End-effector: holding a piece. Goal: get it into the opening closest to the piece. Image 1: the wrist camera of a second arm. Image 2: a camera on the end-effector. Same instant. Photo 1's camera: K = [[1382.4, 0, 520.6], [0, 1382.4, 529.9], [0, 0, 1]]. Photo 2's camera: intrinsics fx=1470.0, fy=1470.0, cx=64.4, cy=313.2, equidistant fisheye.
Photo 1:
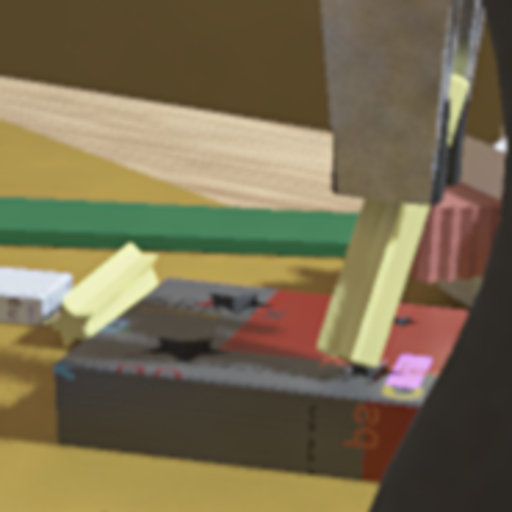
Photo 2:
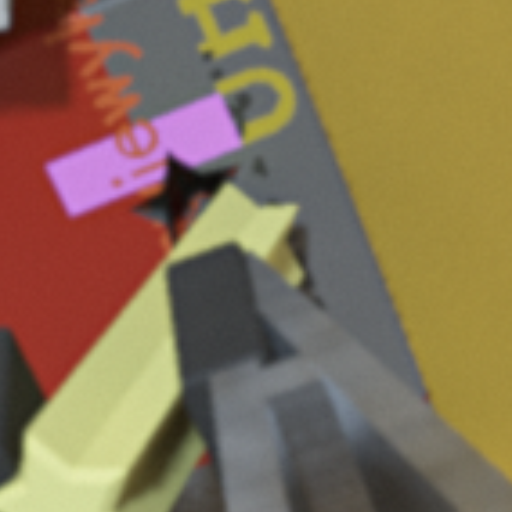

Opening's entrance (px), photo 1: (370, 370)
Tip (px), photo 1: (344, 359)
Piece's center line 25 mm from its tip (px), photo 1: (387, 225)
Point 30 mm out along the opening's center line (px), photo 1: (378, 207)
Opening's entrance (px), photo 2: (193, 205)
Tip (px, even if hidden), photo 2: (253, 237)
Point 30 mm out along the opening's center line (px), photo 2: (222, 363)
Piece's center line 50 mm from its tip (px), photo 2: (78, 489)
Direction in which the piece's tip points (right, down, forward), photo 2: [0.35, -0.39, 0.85]
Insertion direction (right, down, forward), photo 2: [0.00, -0.48, 0.87]
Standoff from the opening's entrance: 3 mm
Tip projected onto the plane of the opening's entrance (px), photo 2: (249, 223)
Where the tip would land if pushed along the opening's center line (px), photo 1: (343, 374)
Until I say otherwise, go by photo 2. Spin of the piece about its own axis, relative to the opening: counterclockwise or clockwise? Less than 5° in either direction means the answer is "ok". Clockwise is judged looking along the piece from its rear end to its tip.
ok
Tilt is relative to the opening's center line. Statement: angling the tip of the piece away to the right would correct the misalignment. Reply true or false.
false
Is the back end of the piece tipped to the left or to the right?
left
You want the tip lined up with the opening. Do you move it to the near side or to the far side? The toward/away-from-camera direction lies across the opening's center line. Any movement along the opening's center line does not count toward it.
Near side
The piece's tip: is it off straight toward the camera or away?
Away, by 10°.
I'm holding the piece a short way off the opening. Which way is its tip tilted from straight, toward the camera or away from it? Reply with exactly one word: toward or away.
away
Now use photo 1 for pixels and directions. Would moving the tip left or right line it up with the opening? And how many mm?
Right, 5 mm
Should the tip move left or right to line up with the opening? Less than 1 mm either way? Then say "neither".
Right
